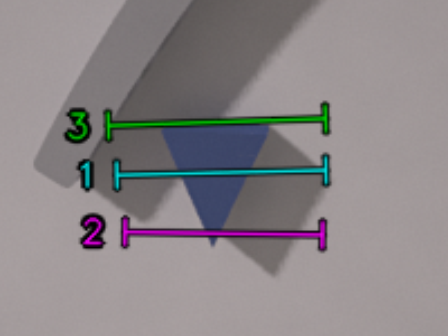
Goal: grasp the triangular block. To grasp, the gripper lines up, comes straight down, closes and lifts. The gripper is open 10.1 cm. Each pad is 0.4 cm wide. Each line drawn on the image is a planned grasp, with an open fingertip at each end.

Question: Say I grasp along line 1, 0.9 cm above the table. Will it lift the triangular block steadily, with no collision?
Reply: Yes.
